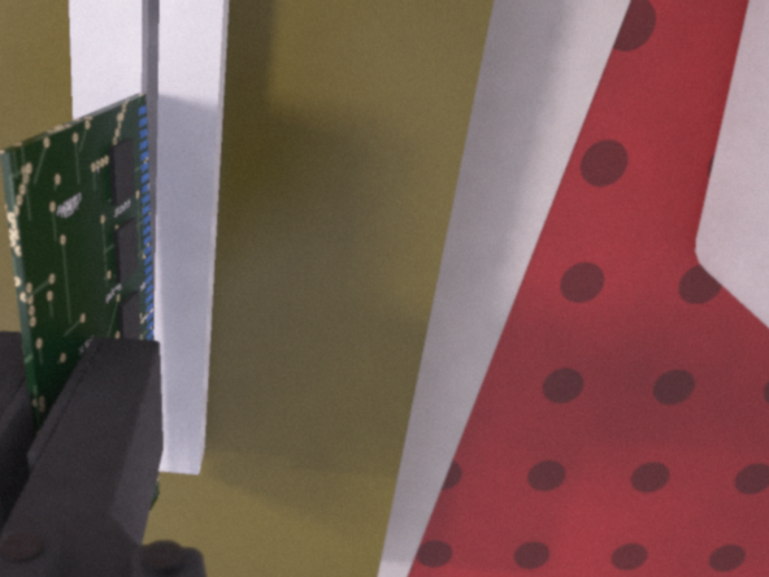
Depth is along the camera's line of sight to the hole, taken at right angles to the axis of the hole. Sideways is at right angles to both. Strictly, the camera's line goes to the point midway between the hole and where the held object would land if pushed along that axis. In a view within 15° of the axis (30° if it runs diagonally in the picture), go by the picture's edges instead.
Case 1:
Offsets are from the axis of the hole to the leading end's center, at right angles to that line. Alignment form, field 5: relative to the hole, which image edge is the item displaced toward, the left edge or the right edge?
Right edge
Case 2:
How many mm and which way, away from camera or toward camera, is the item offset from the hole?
13 mm away from the camera.
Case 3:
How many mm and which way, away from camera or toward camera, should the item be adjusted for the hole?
13 mm toward the camera.
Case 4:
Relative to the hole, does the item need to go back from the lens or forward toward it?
Forward toward the lens, 13 mm.
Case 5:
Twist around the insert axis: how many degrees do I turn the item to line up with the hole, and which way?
3°, clockwise
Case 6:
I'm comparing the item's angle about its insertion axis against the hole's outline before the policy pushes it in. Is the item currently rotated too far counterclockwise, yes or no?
Yes.
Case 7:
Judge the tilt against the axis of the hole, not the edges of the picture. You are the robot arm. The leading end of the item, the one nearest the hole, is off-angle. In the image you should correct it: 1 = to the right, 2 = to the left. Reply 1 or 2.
2
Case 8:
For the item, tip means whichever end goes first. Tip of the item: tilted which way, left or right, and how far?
9° to the right
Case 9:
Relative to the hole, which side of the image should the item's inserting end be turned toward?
Left
